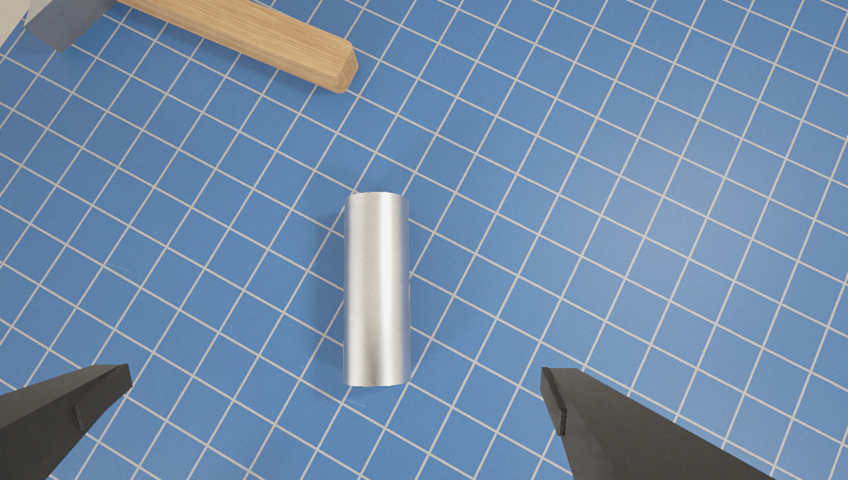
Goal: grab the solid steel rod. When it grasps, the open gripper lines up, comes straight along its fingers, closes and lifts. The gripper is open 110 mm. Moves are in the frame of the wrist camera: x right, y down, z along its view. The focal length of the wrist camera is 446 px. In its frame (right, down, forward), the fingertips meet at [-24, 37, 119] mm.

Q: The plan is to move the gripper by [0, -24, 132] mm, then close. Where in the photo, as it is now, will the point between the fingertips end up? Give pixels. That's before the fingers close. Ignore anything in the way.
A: [381, 261]

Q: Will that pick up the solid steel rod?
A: Yes.
